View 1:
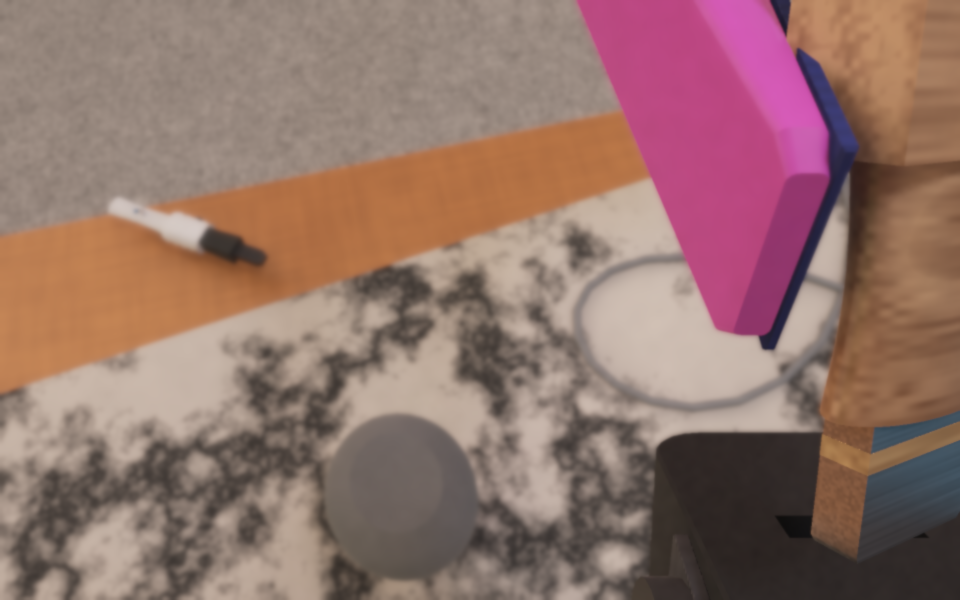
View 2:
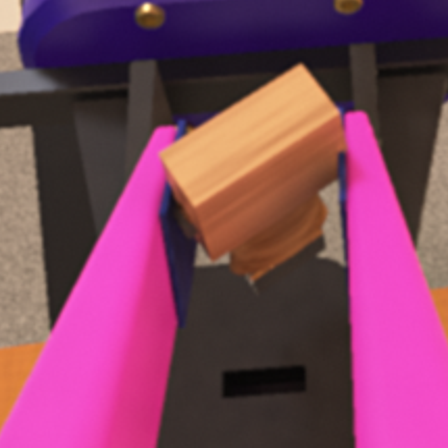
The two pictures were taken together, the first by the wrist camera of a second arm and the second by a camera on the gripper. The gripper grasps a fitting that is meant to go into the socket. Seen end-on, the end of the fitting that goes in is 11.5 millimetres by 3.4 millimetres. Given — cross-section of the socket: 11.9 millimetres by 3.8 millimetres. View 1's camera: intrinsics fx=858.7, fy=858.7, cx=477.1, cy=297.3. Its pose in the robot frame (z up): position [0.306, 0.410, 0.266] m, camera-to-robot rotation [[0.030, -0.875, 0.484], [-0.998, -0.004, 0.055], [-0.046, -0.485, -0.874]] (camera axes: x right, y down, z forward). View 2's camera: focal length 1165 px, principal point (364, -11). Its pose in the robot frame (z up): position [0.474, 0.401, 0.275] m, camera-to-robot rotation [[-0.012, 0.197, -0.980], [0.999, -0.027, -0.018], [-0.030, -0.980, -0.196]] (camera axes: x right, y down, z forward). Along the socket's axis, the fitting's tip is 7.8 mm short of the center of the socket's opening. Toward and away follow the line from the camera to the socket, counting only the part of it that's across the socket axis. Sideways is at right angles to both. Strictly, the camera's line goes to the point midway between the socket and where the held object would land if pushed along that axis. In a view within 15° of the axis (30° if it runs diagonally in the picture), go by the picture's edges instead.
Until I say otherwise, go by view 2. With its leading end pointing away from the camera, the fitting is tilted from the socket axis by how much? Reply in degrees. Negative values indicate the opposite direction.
-1
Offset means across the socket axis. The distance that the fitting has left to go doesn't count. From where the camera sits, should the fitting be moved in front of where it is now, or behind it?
in front
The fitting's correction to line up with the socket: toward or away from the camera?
Toward
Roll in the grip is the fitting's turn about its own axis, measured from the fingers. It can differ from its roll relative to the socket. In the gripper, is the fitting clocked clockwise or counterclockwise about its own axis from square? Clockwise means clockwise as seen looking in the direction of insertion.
counterclockwise
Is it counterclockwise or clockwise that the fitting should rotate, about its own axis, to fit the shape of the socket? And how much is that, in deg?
31° clockwise
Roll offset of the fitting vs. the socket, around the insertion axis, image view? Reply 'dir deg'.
ccw 31
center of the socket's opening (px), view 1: (850, 526)
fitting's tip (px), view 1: (886, 528)
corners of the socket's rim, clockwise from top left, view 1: (774, 515), (908, 515), (929, 537), (789, 537)
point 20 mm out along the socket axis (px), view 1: (877, 303)
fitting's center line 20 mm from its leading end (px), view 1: (927, 241)
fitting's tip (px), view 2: (286, 262)
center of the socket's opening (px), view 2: (263, 381)
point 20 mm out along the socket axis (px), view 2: (245, 342)
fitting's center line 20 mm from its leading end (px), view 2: (270, 207)
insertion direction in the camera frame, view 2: [0.04, 0.53, 0.85]
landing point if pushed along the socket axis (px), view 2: (291, 280)
